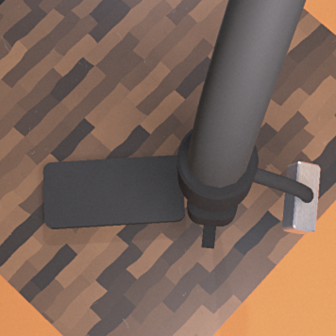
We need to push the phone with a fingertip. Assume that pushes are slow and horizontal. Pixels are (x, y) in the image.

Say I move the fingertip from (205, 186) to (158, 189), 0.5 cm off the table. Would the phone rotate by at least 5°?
No
